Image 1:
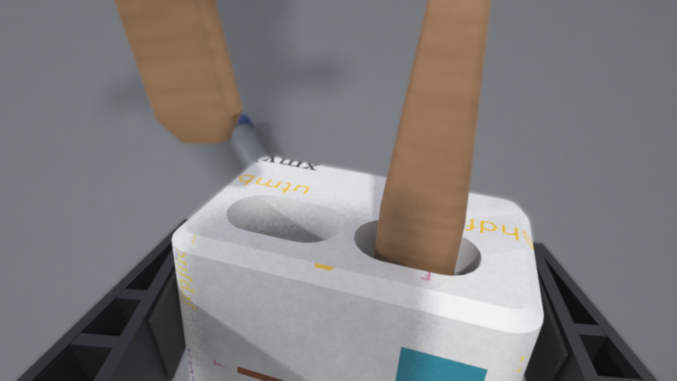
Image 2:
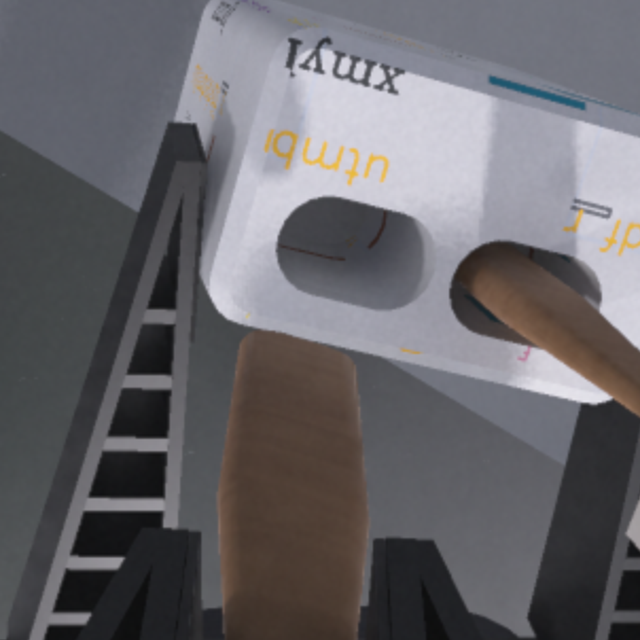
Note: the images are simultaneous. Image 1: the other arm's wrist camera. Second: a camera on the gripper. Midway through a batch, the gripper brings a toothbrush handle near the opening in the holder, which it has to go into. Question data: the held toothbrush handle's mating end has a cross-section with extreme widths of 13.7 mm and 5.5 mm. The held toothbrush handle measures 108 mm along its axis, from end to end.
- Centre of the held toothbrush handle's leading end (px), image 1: (206, 138)
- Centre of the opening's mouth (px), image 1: (284, 216)
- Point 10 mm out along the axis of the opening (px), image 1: (284, 166)
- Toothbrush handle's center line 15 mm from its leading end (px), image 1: (174, 33)
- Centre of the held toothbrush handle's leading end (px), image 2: (297, 351)
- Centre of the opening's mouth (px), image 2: (357, 254)
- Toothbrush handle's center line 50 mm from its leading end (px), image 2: (291, 559)
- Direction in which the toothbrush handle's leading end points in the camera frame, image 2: [0.05, -0.35, 0.94]
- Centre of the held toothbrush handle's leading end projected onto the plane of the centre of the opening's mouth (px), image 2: (272, 309)
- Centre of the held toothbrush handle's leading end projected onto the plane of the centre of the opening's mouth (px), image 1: (214, 234)
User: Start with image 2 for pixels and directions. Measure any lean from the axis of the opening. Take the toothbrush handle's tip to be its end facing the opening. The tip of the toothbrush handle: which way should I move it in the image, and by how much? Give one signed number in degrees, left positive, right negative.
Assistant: 12°
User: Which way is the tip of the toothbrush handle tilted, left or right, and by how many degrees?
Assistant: Right, 12 degrees
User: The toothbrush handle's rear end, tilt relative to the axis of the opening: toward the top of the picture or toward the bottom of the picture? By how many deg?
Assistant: Down, 1°
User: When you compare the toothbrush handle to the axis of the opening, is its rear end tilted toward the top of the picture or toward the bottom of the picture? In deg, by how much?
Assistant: Down, 1°
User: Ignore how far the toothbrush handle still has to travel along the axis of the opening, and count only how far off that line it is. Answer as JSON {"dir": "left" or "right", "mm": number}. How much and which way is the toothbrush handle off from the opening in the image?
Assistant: {"dir": "left", "mm": 11}
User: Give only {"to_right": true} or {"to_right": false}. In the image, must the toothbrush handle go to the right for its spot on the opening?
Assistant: {"to_right": true}
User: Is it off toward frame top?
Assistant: No
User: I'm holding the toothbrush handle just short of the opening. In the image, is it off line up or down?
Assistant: down
